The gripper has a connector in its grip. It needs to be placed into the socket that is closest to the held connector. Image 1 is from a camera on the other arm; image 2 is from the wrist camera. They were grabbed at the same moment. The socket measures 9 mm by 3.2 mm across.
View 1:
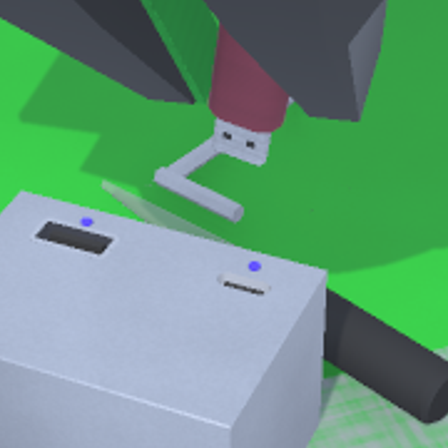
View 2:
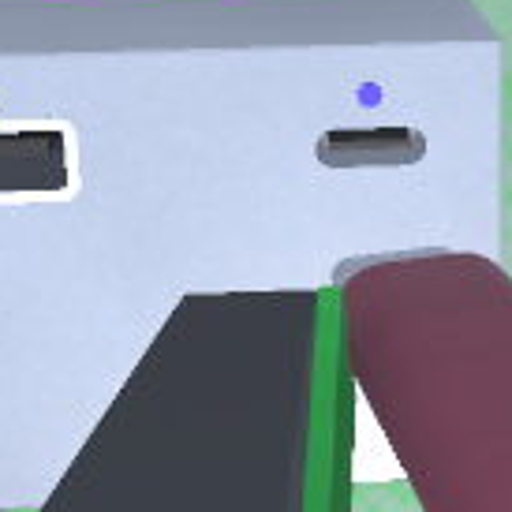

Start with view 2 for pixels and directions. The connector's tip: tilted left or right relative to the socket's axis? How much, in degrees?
left, 9°
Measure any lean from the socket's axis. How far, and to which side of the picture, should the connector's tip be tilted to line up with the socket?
9° to the right
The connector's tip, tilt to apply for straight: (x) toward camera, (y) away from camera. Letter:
y
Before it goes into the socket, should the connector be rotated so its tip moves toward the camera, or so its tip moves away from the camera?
It should be rotated so its tip moves away from the camera.
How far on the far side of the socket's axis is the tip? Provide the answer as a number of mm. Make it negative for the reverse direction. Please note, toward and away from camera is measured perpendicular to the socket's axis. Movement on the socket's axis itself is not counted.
1.5
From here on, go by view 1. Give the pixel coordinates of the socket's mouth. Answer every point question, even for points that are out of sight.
(243, 283)
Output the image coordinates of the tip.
(238, 153)
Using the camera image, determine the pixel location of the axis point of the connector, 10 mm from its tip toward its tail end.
(248, 96)
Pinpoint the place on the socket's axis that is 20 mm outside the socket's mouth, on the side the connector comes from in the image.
(243, 177)
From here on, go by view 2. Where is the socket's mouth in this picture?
(370, 147)
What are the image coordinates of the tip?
(393, 268)
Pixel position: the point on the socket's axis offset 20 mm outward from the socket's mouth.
(388, 222)
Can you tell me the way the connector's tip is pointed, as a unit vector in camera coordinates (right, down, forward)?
[-0.31, -0.25, 0.92]
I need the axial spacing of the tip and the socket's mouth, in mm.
25.1 mm
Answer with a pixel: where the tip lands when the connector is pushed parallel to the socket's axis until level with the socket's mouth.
(370, 165)
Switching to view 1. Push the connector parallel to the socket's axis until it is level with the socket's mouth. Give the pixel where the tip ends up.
(239, 289)
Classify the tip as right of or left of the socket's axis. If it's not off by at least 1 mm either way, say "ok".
ok
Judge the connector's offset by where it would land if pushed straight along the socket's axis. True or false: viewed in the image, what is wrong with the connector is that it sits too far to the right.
False
